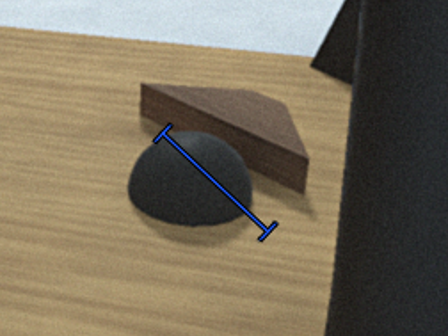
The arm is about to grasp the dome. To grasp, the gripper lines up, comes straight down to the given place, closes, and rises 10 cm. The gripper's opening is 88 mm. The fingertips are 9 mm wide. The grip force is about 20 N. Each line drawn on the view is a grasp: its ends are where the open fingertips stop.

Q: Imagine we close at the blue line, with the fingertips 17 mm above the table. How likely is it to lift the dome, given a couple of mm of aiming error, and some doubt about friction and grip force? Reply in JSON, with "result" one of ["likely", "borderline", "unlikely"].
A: {"result": "unlikely"}
